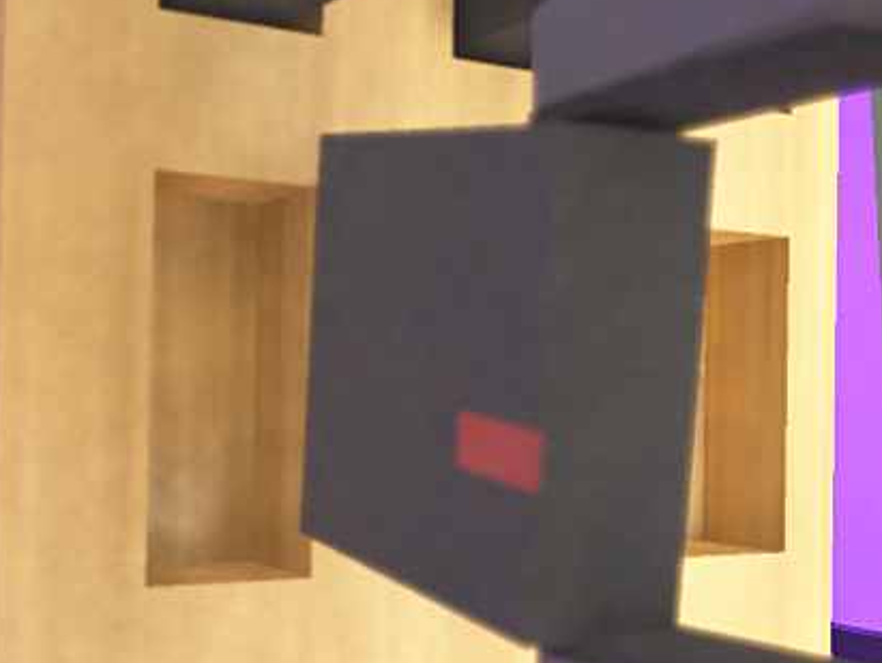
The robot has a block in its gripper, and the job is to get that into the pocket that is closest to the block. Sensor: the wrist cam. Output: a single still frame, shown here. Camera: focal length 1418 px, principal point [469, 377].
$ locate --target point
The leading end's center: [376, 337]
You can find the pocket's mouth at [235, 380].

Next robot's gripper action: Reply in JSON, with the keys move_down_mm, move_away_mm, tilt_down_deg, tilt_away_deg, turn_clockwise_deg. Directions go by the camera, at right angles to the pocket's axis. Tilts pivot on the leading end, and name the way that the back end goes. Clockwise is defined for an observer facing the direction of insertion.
{"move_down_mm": 2.6, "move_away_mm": -5.7, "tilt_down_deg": -7, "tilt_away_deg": 1, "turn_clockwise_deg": 2}
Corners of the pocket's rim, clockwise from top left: [154, 169], [320, 186], [312, 578], [144, 587]
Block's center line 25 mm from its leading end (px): [604, 386]
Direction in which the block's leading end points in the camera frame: [-0.52, -0.12, 0.85]
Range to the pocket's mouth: 10.0 cm
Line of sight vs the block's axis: 28 degrees
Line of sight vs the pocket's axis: 22 degrees
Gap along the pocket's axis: 10.4 mm
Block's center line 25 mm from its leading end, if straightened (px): [609, 322]
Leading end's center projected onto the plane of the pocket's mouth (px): [307, 341]
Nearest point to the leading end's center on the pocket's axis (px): [299, 379]
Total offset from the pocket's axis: 6.2 mm
